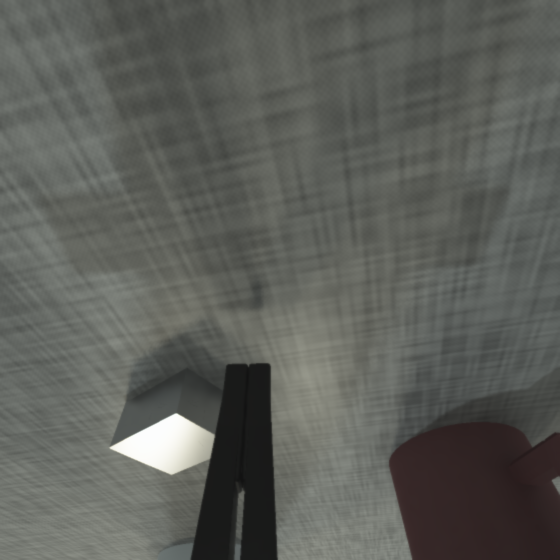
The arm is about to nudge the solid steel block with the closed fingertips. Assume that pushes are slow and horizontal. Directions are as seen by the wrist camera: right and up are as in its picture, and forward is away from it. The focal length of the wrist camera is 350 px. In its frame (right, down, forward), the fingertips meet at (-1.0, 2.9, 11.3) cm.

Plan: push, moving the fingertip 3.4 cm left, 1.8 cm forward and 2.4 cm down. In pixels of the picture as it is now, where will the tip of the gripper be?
(162, 421)

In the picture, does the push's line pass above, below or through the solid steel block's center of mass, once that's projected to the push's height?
Above it

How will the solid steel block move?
It slides, and turns counterclockwise by about 35° (seen from above).

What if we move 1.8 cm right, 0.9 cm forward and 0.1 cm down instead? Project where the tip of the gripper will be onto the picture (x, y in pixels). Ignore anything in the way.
(304, 365)

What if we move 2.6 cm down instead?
(249, 449)
